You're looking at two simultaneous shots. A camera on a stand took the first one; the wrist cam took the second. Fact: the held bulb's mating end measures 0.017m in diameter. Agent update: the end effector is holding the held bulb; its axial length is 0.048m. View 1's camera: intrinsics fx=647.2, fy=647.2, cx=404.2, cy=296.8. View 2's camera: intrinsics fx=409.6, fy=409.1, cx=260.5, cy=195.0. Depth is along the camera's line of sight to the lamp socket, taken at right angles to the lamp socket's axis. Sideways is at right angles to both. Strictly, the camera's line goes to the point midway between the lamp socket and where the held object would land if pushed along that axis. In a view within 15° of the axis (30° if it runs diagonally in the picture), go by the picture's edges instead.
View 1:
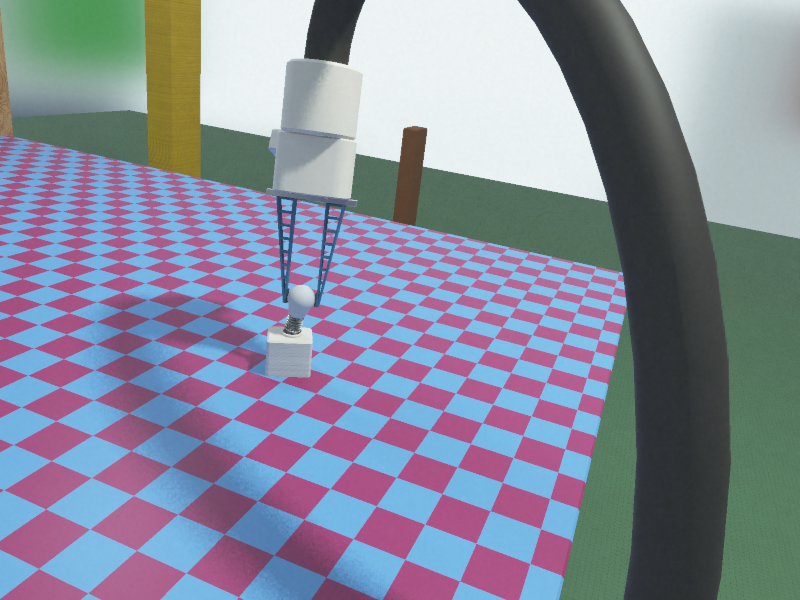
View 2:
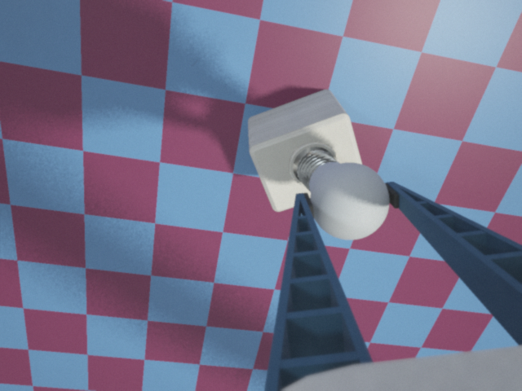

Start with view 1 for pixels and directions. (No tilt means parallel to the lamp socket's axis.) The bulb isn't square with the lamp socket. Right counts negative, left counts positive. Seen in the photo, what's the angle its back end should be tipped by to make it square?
12°
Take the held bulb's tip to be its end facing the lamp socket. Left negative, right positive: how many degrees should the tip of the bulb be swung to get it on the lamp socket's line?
12°
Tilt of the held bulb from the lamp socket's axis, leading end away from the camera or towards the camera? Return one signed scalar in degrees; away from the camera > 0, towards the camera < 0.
-1
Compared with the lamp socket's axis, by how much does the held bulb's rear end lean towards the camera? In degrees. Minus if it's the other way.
-1
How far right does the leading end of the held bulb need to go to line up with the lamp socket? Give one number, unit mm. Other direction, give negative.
0.0
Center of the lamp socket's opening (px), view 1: (292, 330)
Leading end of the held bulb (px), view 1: (292, 329)
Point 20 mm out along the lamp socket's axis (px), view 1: (293, 313)
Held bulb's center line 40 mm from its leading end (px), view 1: (302, 293)
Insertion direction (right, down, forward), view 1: [-0.12, 0.92, 0.37]
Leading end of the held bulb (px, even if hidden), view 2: (314, 167)
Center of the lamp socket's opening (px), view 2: (314, 166)
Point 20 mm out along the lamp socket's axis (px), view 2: (322, 188)
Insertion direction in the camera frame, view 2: [-0.05, -0.49, 0.87]
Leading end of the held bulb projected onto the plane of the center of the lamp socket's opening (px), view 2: (314, 165)
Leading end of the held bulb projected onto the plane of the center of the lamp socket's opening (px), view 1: (292, 330)
